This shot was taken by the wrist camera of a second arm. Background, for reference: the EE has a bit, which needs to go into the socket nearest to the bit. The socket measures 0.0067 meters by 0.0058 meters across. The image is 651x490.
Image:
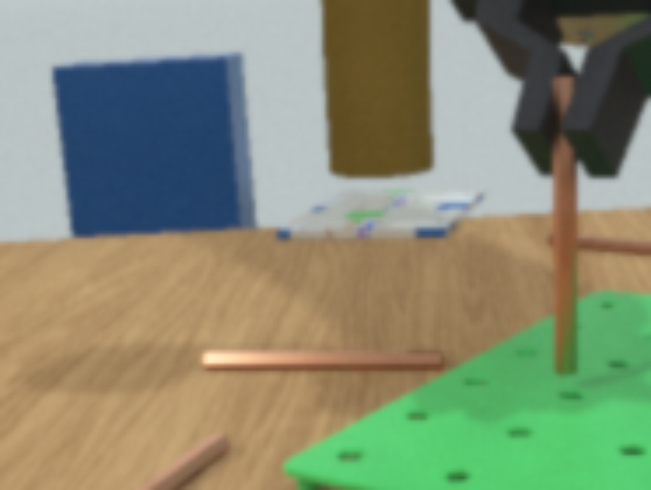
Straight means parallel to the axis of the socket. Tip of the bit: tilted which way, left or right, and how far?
2° to the left
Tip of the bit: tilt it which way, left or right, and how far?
2° to the right
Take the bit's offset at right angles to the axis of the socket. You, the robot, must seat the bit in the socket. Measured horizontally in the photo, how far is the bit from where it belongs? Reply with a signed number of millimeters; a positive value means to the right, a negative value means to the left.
-2 mm
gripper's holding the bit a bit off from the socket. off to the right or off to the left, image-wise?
to the left
